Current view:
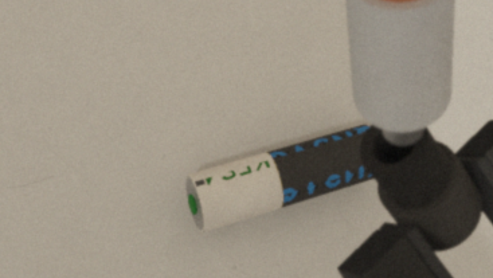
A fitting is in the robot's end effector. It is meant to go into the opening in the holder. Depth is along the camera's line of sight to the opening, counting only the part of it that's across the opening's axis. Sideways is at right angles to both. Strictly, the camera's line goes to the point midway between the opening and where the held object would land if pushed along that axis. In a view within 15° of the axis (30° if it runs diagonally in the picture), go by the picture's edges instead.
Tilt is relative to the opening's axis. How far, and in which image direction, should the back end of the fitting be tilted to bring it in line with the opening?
18° to the left

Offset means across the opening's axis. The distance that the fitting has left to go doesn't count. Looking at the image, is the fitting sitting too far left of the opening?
No

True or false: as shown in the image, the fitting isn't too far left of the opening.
True

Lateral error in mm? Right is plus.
2 mm
